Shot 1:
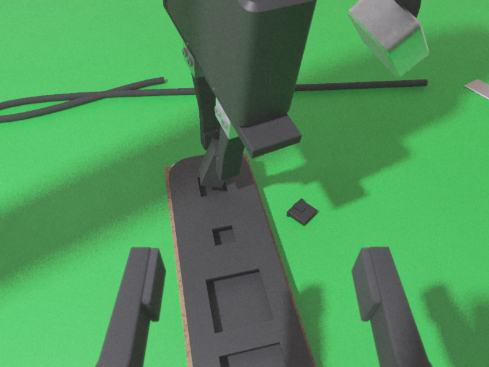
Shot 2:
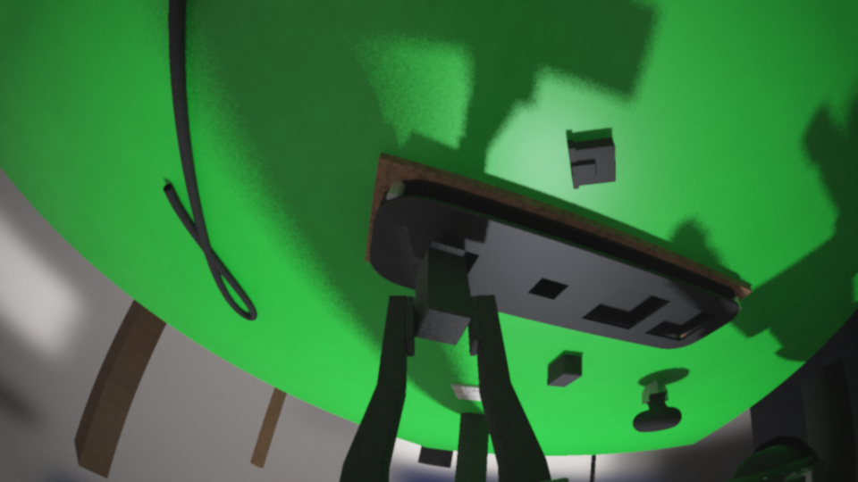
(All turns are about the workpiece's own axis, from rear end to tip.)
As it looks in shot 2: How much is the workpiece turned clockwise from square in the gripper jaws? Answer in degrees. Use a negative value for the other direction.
+18.7
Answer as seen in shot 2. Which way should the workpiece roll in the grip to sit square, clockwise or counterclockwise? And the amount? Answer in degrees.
counterclockwise, 18.7°
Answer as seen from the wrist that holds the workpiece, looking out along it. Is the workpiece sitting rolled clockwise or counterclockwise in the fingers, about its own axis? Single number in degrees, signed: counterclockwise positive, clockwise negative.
-18.7
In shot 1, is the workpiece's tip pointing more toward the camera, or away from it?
away
